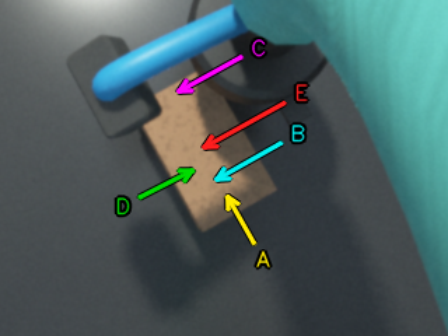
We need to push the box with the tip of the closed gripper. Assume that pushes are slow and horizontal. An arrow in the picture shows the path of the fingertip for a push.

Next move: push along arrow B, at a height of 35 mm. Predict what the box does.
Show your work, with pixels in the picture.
The push goes from (280, 143) to (217, 179).
In the picture, it goes mostly left.
The center of mass is at (201, 150).
The push's line passes below the center of mass.
Pushing left, below the center of mass, turns it clockwise.
Answer: It slides, and turns clockwise by about 25° (seen from above).
